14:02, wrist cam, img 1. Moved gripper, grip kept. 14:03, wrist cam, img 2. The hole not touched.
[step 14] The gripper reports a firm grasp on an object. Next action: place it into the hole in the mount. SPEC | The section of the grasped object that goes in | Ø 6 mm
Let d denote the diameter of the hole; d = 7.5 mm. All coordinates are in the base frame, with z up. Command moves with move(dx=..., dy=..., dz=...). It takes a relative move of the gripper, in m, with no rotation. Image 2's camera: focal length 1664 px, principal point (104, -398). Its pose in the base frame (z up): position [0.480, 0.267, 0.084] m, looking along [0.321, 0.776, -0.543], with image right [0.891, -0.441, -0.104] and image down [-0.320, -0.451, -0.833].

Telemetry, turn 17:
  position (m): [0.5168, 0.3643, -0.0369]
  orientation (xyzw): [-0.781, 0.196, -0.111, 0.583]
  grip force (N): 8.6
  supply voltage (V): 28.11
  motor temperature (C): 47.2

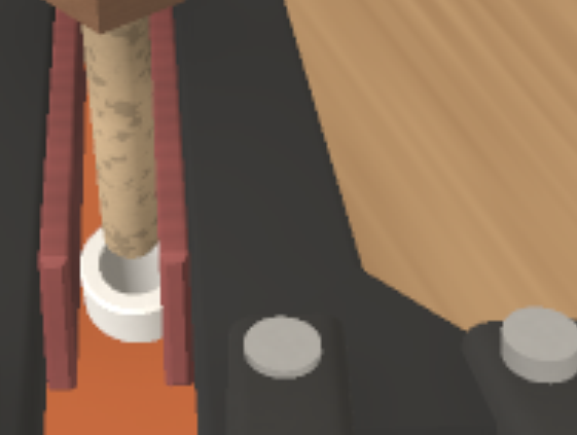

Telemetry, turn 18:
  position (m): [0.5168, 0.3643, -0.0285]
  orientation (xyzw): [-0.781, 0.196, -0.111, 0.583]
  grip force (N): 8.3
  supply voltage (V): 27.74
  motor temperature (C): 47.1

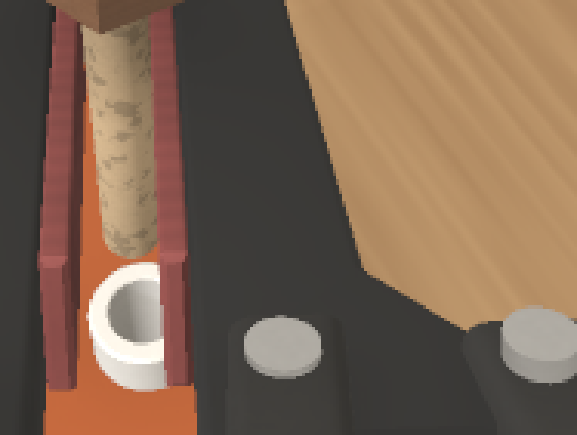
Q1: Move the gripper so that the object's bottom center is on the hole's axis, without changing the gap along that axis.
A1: move(dx=-0.0010, dy=-0.0027, dz=0.0000)
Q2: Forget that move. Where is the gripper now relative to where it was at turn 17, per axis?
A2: [0.0000, 0.0000, 0.0084]
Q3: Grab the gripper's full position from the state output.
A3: [0.5168, 0.3643, -0.0285]
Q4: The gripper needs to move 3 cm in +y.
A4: move(dx=0.0000, dy=0.0300, dz=0.0000)
